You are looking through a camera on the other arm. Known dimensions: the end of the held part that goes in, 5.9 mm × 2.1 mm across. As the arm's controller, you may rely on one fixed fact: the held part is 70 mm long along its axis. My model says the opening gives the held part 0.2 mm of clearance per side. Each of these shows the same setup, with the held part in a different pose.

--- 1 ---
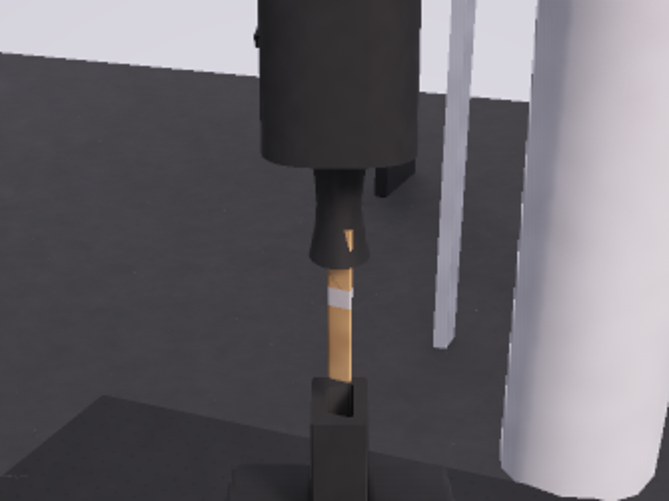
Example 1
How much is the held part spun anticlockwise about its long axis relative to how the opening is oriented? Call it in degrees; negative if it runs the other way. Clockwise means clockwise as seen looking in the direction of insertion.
0

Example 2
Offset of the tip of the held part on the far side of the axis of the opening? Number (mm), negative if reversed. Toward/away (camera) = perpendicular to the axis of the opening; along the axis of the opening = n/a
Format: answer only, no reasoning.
0
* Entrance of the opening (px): [339, 400]
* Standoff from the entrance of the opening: 3 mm

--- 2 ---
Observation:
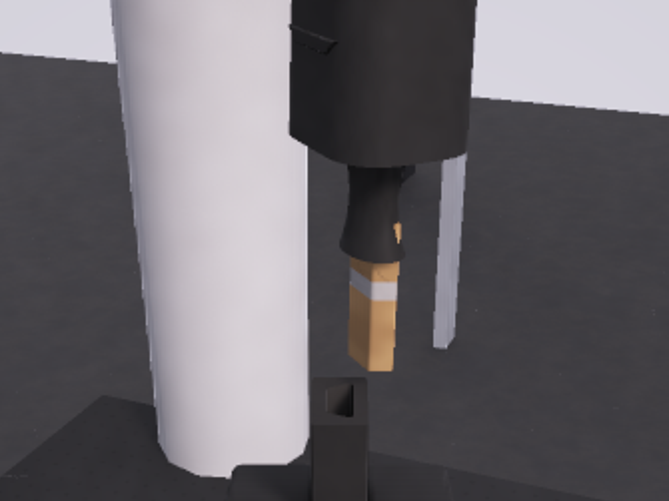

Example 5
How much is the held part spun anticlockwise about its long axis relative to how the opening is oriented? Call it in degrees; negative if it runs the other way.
28

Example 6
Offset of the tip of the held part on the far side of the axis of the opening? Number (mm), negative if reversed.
3
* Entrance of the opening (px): [339, 400]
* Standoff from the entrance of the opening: 3 mm
